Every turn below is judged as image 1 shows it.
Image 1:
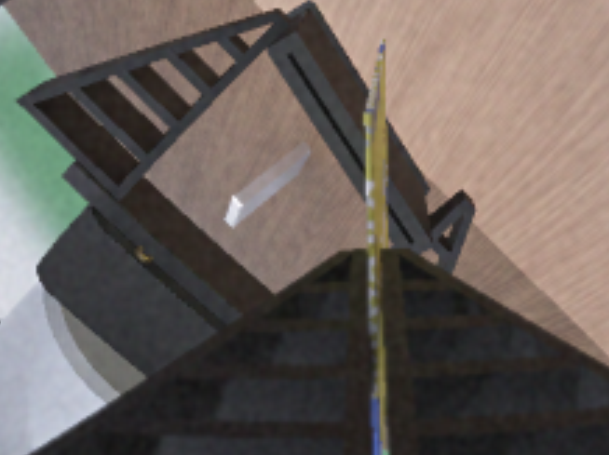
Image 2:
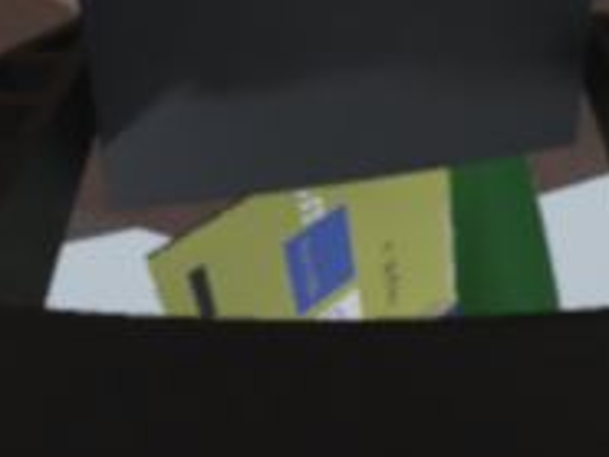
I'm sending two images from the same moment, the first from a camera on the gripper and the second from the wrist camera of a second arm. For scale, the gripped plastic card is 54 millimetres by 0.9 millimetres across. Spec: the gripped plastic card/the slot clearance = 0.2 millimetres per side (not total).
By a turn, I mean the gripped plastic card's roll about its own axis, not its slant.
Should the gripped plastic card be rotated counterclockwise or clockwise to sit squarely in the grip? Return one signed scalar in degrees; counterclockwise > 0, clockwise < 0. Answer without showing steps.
0
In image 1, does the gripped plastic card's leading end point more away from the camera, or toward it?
away
